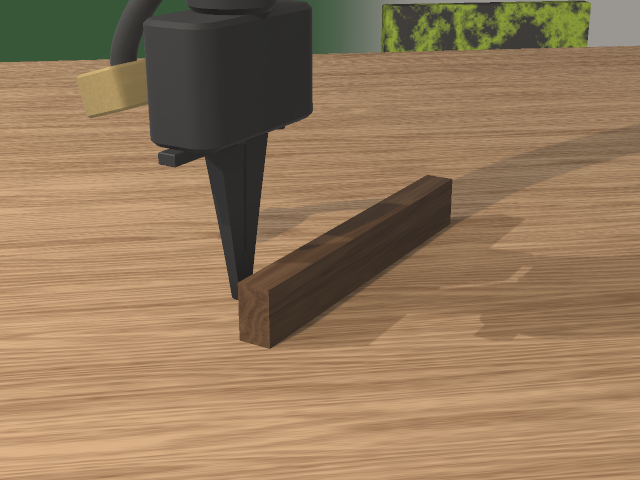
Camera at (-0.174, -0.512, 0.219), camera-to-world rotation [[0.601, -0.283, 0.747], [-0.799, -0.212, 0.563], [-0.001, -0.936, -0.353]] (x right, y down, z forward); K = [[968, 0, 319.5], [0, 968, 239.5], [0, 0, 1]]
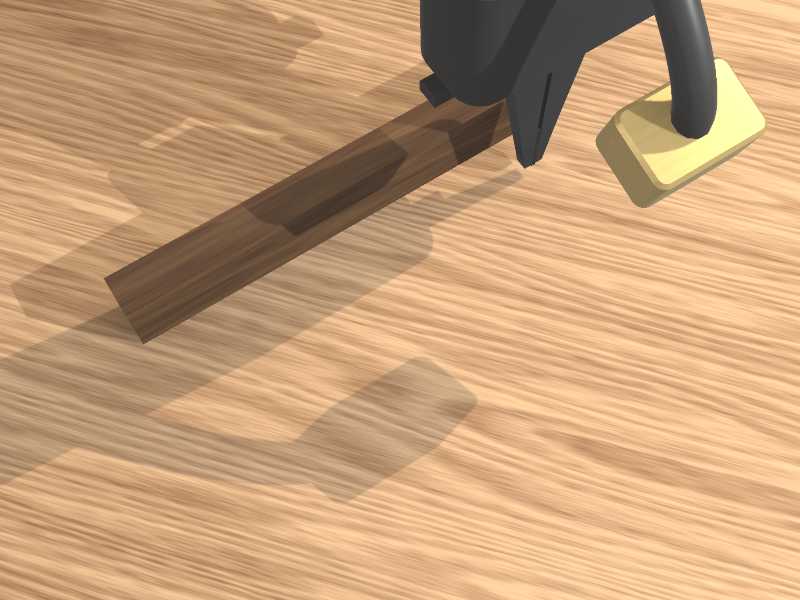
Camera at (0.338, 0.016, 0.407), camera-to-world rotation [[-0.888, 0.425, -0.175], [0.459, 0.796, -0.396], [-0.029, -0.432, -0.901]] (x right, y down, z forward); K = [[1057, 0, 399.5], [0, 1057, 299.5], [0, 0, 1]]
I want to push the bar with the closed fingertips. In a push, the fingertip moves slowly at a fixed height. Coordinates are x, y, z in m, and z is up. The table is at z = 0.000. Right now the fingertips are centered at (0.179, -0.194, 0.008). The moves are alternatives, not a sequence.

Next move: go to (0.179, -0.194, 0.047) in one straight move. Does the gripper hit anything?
No.

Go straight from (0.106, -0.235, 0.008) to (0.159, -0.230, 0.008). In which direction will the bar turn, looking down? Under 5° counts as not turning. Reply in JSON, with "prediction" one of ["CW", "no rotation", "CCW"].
{"prediction": "no rotation"}

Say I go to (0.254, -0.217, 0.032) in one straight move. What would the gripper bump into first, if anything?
The bar
